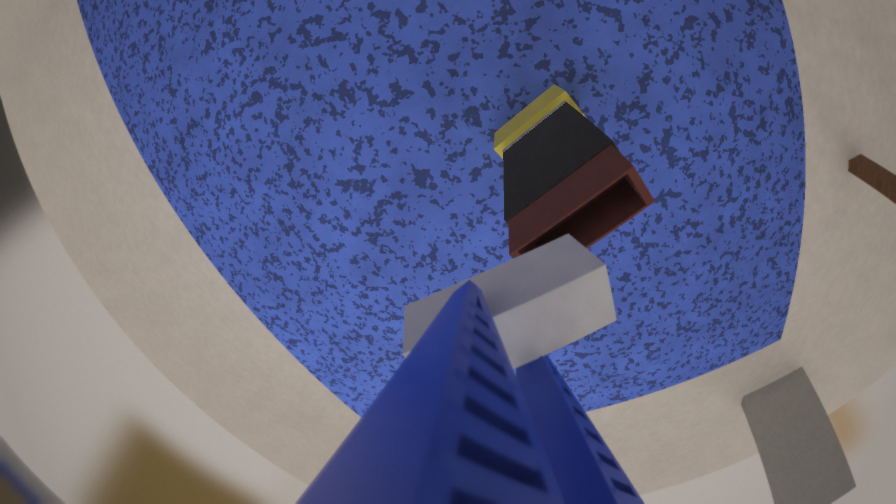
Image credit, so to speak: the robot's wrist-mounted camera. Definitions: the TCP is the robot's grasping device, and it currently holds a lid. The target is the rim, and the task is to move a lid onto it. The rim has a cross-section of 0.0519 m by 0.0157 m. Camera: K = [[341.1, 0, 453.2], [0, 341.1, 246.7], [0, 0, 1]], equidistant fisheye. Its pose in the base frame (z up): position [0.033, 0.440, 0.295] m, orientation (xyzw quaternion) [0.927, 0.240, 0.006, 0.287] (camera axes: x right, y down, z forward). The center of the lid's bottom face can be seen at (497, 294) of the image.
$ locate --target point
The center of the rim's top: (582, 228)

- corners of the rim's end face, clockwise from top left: (508, 254), (633, 165), (655, 201), (535, 281)
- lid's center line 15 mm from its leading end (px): (508, 320)
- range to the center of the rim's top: 11.7 cm
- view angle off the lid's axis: 32°
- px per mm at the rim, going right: 2.9
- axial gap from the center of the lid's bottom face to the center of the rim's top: 1.8 cm
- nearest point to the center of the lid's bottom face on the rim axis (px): (593, 257)
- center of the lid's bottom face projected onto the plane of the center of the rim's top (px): (498, 262)
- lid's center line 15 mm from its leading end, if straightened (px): (495, 328)

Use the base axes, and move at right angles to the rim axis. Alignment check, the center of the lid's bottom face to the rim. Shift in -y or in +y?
+y

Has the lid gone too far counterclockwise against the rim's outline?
No

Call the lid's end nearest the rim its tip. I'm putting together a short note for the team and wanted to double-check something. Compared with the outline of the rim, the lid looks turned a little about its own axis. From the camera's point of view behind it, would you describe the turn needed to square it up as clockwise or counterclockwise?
Counterclockwise

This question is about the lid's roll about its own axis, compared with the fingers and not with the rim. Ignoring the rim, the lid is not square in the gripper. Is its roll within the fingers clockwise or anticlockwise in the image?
Clockwise

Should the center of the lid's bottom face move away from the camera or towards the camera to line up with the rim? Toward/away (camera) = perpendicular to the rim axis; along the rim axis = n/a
towards

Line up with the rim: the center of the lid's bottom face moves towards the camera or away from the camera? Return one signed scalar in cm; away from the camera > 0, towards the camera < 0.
-0.8

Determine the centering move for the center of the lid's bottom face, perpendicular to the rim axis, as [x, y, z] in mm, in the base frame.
[17.3, 26.7, 0.0]

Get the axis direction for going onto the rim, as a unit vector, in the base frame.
[0.00, 0.00, -1.00]

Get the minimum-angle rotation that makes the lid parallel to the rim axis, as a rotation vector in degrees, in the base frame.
[16, -6, 0]

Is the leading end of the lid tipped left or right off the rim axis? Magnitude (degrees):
16° left

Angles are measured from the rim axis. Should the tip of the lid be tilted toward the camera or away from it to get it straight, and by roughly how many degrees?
Toward the camera, 8°

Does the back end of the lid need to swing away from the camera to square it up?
Yes
